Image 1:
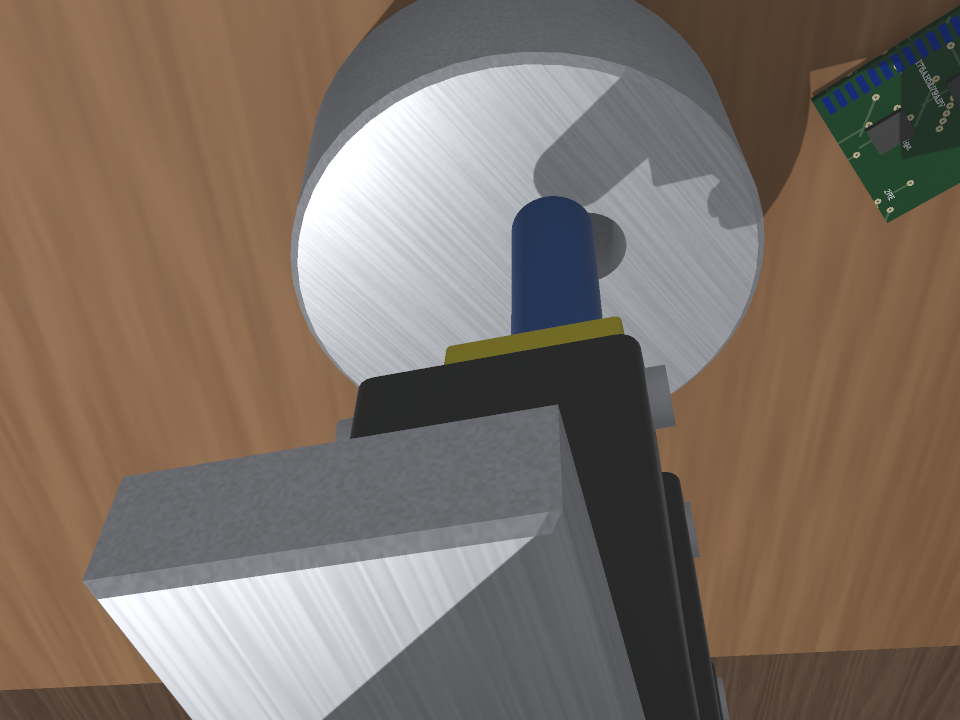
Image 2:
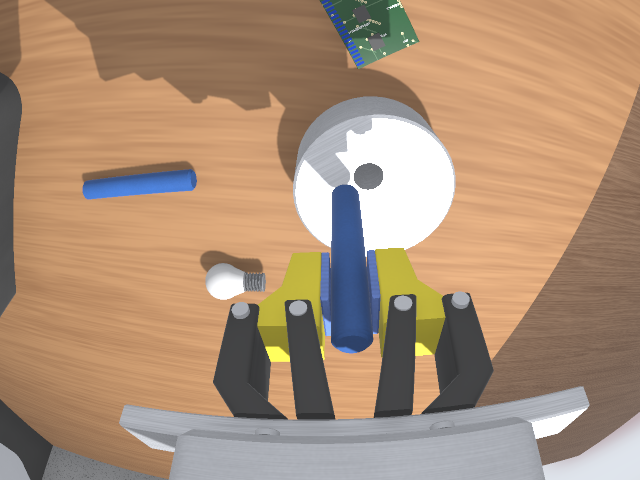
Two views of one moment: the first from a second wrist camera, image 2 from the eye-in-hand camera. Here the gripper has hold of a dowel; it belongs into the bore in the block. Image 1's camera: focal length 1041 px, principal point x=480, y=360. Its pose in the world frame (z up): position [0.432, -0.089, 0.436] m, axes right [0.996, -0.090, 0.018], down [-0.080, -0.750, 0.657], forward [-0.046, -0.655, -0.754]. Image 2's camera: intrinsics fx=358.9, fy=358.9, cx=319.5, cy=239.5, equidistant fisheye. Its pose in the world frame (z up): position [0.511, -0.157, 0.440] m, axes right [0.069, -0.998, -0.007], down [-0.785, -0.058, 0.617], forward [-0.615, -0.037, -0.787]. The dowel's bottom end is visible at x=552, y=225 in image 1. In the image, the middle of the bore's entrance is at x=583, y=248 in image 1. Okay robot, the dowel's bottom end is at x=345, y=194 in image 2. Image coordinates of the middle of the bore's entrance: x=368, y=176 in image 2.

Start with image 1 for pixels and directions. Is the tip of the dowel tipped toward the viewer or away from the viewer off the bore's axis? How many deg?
1° away
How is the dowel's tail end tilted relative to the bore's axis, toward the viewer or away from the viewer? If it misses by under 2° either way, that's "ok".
ok
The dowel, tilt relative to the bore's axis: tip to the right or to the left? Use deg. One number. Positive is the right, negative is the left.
2
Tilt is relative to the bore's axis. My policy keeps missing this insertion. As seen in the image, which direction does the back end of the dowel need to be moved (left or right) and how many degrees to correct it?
Right, 2 degrees
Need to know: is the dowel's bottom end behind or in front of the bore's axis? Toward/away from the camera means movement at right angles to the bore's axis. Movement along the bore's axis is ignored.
in front
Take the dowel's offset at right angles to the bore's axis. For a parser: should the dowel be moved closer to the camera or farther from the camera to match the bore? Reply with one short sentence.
It should be moved farther from the camera.
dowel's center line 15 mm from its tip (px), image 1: x=555, y=289
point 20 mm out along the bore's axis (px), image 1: x=597, y=332
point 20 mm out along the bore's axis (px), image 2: x=374, y=201
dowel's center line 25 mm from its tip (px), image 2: x=347, y=232
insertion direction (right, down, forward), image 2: [0.01, -0.62, 0.79]
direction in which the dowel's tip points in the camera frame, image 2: [0.03, -0.65, 0.76]
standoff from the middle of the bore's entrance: 8.0 mm
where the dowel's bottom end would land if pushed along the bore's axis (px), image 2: x=344, y=184
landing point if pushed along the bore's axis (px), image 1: x=548, y=195
